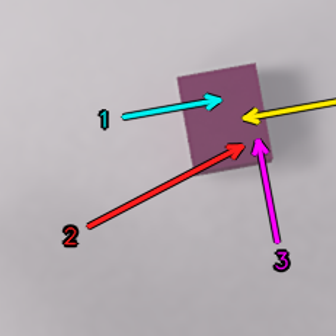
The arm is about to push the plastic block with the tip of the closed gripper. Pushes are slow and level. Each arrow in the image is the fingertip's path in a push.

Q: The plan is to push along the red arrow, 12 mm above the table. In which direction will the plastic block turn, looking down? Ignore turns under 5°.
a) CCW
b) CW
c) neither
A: a
